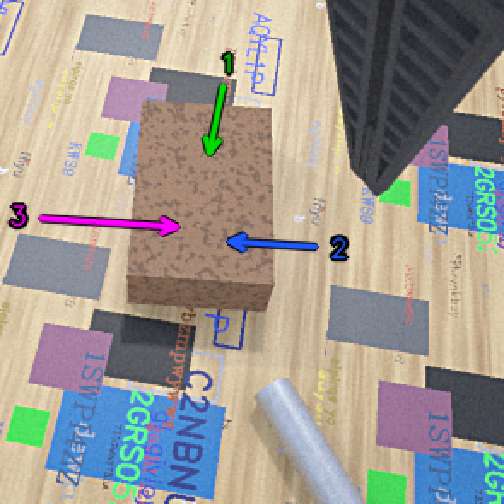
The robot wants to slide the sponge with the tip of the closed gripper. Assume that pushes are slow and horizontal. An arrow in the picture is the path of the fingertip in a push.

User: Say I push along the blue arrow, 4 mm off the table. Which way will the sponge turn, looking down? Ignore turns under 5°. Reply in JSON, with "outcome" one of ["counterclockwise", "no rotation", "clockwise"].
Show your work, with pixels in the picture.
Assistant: The push goes from (315, 246) to (230, 241).
In the picture, it goes mostly left.
The center of mass is at (201, 202). Projected to the push's height, it's at (200, 213).
The push's line passes below the center of mass.
Pushing left, below the center of mass, turns it clockwise.
Answer: {"outcome": "clockwise"}
